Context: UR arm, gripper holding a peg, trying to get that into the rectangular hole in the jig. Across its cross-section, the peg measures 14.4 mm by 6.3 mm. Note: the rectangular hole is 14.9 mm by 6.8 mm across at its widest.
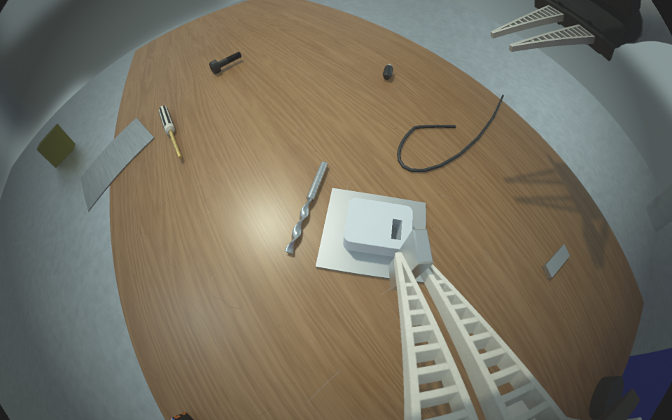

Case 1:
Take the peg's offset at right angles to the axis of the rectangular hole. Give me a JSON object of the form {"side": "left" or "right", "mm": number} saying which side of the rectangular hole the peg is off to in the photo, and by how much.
{"side": "left", "mm": 9.3}
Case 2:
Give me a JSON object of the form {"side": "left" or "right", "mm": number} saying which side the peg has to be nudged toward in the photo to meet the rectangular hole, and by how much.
{"side": "right", "mm": 9.3}
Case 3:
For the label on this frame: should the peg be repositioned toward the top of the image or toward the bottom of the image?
Top
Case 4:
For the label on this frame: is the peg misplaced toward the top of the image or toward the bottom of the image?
Bottom
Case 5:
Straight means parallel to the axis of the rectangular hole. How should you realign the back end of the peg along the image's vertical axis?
Tilt it down
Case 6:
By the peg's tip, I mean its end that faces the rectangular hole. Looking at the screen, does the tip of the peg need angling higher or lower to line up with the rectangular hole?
Higher
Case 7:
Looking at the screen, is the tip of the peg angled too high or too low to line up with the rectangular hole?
Too low
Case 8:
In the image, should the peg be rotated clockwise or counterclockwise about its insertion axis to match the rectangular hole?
clockwise
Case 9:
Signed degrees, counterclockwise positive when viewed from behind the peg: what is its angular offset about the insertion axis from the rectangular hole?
+10.6
